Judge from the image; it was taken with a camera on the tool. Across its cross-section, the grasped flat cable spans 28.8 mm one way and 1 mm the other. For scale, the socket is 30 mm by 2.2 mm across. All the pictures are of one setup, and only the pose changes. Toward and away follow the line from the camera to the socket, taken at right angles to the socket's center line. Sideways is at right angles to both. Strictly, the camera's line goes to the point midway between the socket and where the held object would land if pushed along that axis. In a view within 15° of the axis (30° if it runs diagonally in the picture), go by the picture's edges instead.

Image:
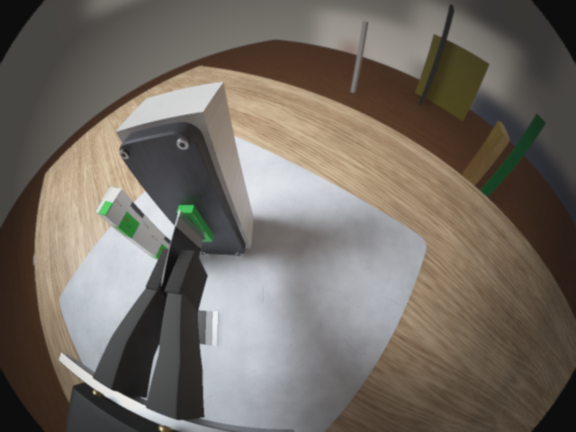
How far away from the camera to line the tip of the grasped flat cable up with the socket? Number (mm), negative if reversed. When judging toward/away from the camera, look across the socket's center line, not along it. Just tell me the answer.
6.7

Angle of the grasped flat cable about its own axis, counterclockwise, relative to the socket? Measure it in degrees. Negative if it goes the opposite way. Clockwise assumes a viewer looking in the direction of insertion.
7

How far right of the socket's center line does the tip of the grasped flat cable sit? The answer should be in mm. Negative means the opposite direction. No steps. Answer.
-3.2

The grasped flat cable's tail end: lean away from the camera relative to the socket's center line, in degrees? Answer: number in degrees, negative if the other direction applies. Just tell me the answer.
0

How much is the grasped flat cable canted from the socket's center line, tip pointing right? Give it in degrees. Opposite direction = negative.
0
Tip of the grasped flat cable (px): [192, 223]
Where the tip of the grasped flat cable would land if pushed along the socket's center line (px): [192, 223]
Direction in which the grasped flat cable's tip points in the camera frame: [0.00, -0.85, 0.53]

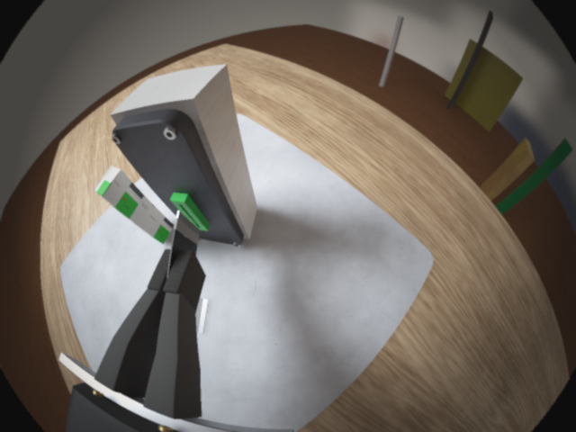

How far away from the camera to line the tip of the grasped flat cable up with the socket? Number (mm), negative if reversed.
3.9

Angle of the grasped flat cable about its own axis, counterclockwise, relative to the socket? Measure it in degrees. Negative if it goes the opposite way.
0

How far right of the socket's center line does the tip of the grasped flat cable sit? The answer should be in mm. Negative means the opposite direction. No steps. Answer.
0.4

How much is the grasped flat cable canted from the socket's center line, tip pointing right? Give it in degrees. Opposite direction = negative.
-9
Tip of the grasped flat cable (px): [189, 221]
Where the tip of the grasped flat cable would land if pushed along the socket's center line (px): [192, 215]
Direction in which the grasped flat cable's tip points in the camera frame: [0.00, -0.92, 0.40]
